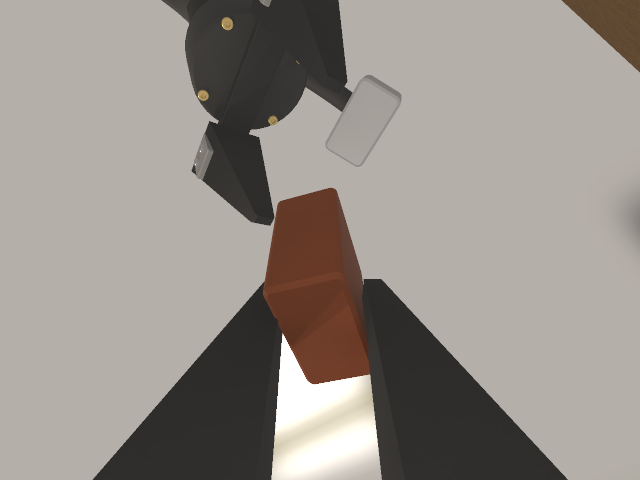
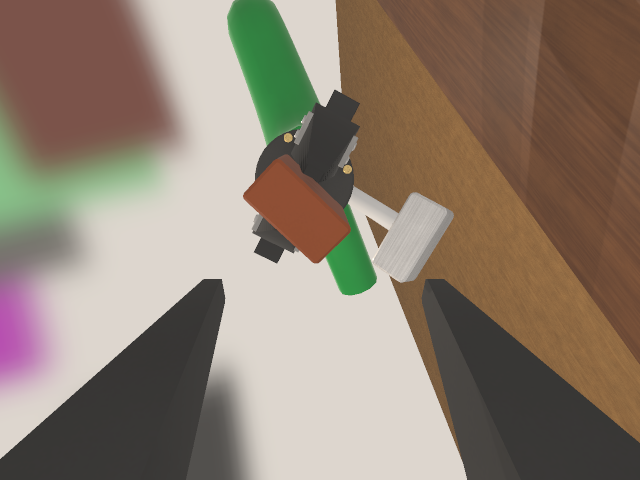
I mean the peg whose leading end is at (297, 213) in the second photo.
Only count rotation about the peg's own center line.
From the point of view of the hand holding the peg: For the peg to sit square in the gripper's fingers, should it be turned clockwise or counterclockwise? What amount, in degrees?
Clockwise, 17 degrees
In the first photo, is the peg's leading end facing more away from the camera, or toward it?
Away
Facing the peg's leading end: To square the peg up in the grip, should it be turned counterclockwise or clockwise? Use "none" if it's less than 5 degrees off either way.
Counterclockwise
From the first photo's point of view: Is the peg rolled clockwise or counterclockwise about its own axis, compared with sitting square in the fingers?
Counterclockwise
